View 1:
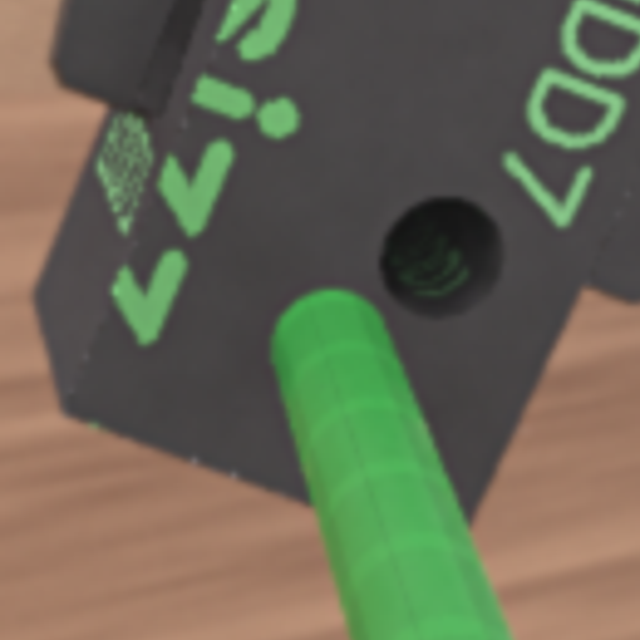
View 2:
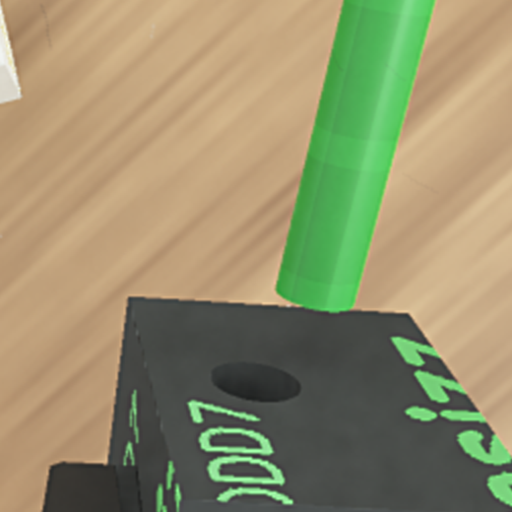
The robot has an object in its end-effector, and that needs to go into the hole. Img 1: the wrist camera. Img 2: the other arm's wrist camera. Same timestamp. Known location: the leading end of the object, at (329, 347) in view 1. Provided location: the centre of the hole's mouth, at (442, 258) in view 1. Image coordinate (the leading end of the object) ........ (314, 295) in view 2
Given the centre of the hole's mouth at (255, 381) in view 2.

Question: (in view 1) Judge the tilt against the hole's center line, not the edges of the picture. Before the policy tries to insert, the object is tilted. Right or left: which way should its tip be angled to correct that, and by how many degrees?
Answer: Left, 3 degrees

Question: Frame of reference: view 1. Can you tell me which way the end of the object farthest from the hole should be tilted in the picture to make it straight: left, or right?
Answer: Right

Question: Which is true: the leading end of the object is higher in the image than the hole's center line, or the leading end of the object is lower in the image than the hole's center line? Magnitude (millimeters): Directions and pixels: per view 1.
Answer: 4.6 mm lower

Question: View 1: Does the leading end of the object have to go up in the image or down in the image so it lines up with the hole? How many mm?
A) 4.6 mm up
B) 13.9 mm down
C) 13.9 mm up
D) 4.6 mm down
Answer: A

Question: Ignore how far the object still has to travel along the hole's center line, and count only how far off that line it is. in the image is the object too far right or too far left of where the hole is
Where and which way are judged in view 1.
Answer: too far left

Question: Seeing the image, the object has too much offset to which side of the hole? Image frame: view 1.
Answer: The left
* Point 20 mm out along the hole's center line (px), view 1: (499, 330)
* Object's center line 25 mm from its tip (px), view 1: (365, 450)
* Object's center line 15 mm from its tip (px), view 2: (353, 139)
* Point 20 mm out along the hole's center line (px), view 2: (293, 168)
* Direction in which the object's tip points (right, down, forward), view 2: [-0.13, 0.88, 0.46]
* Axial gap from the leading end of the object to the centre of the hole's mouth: 5.9 mm
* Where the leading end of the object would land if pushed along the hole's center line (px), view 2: (303, 352)
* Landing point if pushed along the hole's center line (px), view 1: (317, 325)

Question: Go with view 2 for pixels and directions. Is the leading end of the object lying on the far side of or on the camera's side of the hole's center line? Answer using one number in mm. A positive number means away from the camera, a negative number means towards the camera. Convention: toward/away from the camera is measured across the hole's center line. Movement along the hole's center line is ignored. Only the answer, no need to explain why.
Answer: 8.5

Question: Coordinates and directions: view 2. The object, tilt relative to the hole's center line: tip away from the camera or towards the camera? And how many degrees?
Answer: 2° towards

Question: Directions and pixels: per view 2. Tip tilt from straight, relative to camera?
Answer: 2° toward the camera.

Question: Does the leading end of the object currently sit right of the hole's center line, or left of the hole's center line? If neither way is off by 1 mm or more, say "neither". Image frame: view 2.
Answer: Right

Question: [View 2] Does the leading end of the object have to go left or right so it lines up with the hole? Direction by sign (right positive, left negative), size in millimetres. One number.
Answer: -3.9
